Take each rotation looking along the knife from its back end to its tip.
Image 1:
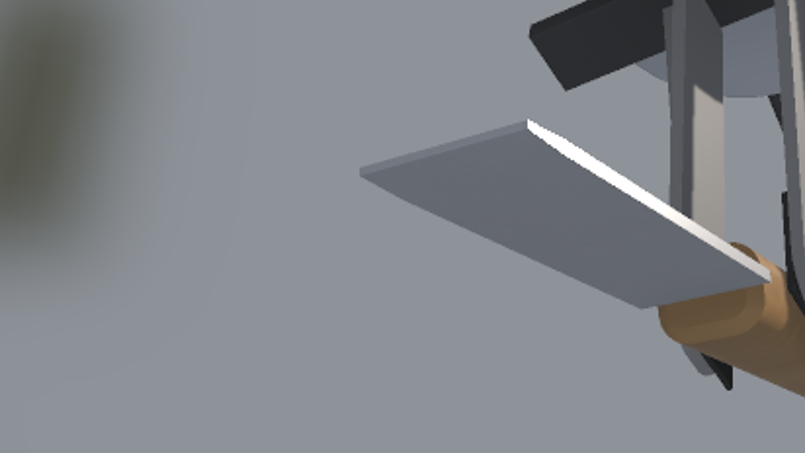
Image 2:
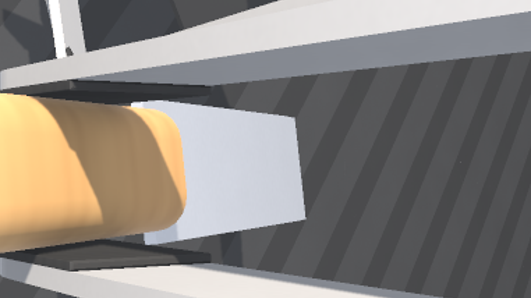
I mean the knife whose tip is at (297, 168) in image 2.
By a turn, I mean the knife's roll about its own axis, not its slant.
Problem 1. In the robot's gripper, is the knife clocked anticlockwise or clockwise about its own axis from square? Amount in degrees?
Anticlockwise, 6 degrees
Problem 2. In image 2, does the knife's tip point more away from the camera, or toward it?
Away
